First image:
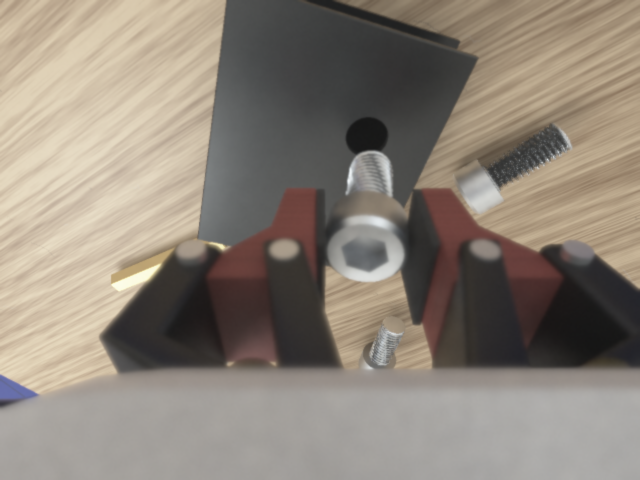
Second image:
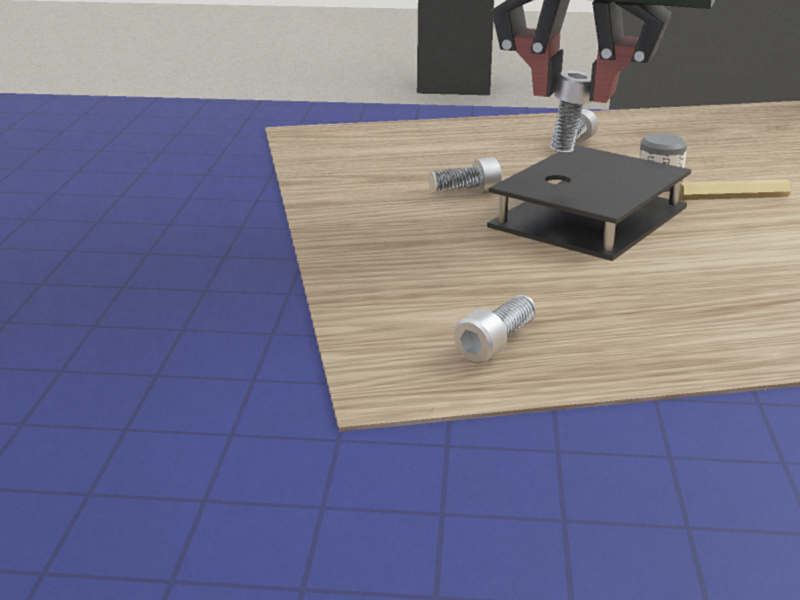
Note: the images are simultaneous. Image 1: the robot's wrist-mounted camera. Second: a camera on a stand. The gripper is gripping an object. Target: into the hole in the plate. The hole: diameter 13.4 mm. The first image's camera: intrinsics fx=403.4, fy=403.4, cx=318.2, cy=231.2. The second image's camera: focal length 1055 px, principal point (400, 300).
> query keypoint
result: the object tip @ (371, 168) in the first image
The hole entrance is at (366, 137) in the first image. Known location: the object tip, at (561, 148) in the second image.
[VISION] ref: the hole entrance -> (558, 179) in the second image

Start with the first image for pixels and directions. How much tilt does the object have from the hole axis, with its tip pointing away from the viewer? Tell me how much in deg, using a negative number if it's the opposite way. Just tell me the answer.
2

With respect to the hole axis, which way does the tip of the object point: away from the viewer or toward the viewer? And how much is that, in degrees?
Away, 2°

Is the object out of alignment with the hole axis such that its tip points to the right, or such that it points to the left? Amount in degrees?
Right, 8°

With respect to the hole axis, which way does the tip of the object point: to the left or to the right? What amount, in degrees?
Right, 8°

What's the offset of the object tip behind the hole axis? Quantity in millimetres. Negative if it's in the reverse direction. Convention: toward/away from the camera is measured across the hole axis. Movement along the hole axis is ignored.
2.3

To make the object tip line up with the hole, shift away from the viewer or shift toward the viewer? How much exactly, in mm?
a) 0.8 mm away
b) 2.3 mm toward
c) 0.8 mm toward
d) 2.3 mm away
b

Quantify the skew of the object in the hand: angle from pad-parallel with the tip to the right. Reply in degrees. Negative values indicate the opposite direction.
8

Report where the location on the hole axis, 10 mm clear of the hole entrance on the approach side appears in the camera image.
(370, 152)

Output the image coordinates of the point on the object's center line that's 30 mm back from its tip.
(366, 232)

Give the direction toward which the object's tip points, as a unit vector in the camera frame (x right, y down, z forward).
[0.14, -0.61, 0.78]

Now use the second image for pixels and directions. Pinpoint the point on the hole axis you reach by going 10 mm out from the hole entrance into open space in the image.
(559, 160)

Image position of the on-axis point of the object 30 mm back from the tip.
(574, 91)

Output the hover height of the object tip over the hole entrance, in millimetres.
15.4 mm

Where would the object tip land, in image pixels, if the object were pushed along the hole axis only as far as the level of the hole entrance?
(559, 178)

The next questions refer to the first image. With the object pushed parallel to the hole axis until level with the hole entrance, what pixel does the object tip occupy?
(366, 144)

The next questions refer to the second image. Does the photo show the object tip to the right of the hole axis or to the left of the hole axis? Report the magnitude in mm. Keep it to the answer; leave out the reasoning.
Right, 0.6 mm

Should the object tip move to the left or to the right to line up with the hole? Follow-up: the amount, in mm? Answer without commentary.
Left, 0.6 mm
